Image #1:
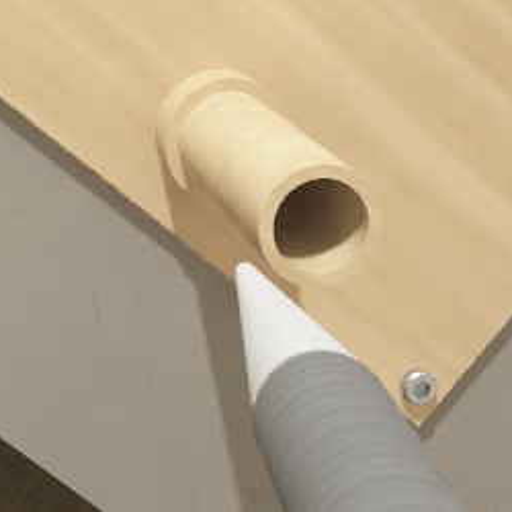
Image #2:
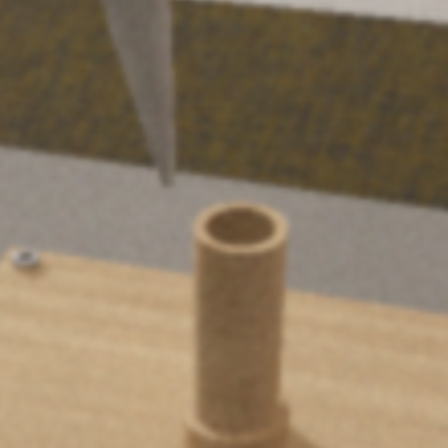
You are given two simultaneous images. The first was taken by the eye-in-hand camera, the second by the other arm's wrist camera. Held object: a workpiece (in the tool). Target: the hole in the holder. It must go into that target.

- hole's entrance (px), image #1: (321, 226)
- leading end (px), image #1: (244, 272)
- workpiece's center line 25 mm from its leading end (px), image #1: (291, 360)
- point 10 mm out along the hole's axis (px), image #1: (353, 256)
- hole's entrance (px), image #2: (240, 226)
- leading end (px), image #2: (169, 184)
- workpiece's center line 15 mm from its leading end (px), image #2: (153, 98)
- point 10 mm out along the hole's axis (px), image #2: (242, 172)
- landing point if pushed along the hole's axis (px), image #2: (169, 246)
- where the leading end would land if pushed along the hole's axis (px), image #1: (215, 236)
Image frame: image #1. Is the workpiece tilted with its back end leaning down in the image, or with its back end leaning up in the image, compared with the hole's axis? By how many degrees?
3° up
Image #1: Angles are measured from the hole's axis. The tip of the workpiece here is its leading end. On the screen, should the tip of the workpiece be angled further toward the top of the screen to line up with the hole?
Yes
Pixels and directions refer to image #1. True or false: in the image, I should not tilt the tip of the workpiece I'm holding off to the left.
False
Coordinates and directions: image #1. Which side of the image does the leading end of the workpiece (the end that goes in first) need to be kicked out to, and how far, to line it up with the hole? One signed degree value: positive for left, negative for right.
8°
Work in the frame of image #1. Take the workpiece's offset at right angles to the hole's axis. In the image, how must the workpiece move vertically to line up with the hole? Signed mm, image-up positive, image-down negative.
+0.8 mm
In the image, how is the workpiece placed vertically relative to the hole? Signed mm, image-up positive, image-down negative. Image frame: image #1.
-0.8 mm
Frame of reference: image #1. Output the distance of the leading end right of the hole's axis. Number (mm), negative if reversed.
-13.2
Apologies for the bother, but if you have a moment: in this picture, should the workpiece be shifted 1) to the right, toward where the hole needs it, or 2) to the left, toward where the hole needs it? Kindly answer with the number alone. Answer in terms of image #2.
1
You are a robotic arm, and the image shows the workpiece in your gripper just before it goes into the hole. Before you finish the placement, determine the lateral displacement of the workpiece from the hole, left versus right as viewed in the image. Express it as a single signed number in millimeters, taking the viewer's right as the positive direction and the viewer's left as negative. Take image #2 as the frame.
-11.6 mm
